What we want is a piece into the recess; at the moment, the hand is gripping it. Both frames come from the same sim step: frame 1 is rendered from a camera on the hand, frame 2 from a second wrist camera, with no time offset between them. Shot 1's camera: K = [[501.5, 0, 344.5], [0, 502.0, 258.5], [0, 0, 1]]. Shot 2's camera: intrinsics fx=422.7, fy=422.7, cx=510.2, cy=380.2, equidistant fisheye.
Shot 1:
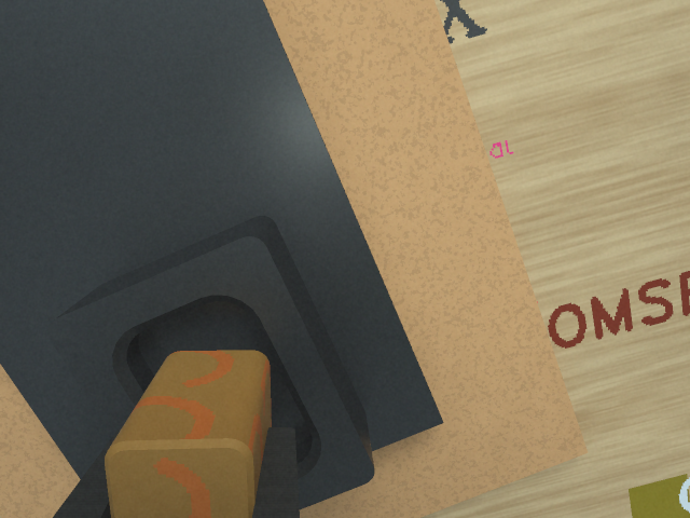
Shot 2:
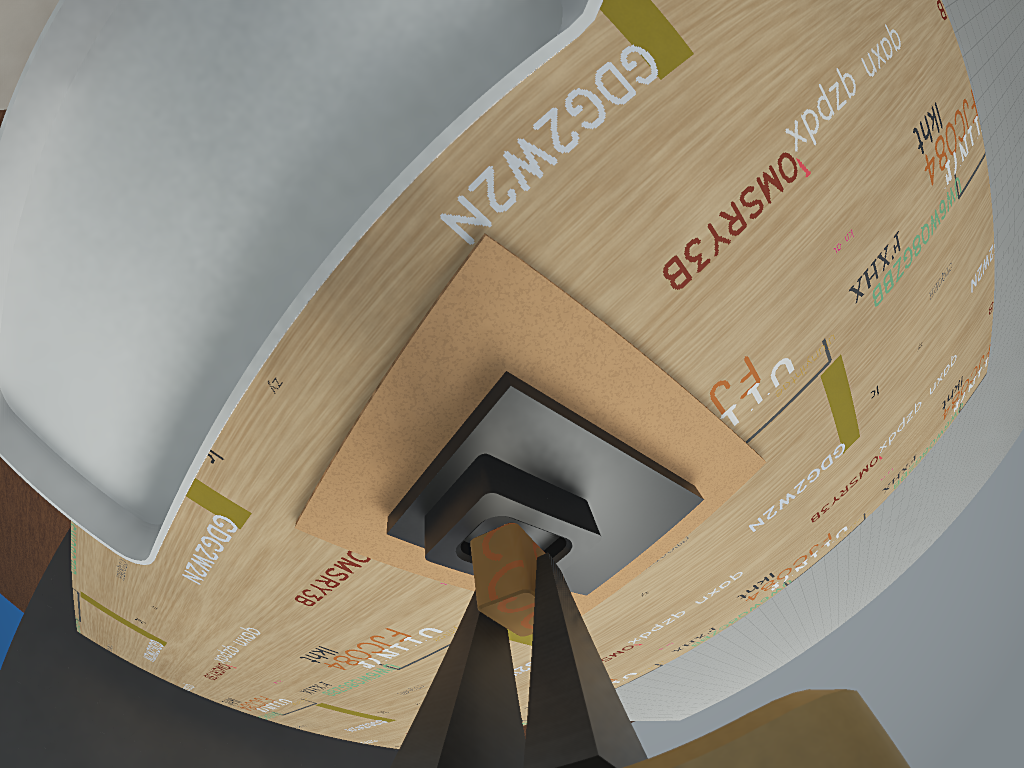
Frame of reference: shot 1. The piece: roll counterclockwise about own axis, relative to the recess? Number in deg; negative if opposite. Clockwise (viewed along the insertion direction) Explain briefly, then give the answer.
Across its leading end, its midline runs from (174, 427) to (267, 425)
Matched to the recess, that would run from (180, 444) to (263, 409)
So it's rolled about 24° clockwise
Answer: -24

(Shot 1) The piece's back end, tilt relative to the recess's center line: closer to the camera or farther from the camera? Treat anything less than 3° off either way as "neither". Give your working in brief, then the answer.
If it were straight, the piece would be seen about 35° from end-on
It's seen about 34° from end-on
Its back end leans 35 - 34 = 1° closer to the camera, so its leading end points farther from the camera
Answer: neither

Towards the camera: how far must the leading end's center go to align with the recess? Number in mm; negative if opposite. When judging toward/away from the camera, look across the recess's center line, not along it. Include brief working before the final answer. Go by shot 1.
Shot 1: leading end at (221, 426), recess at (220, 406)
Shot 2: leading end at (511, 550), recess at (515, 550)
Let g be the gap along the axis, d the offset away from shot 1's camera, and s the offset to the right in shot 1
s ≈ 1.0 mm
In shot 1 it looks 2.6 mm out along the axis: 0.55 g + 0.84 d - 0.01 s = 2.6
In shot 2 it looks -0.2 mm out along the axis: 0.81 g - 0.59 d + 0.02 s = -0.2
Solving: g = 1.3 mm, d = 2.2 mm
Answer: 2.2

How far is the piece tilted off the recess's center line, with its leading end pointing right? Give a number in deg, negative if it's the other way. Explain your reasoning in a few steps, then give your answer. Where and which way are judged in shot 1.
Leading end at (221, 426)
10 mm back along its center line: (207, 472)
If it were straight, that would be at (206, 472)
The difference has a component of 0.7 px right
At about 7.93 px/mm, that's 0.7 / 7.93 = 0.1 mm
Its back end leans asin(0.1 / 10) = 1° that way, so its leading end points left
Answer: -1

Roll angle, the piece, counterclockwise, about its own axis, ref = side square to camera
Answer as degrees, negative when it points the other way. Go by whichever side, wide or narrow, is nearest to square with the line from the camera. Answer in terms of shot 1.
17
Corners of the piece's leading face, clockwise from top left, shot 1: (168, 353), (265, 352), (269, 493), (180, 496)
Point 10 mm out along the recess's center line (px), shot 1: (205, 449)
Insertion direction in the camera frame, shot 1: [-0.05, -0.27, 0.96]
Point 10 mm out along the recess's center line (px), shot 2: (521, 578)
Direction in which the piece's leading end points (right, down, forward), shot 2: [-0.15, -0.52, 0.84]
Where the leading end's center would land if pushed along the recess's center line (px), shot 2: (511, 546)
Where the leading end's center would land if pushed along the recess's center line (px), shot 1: (223, 421)
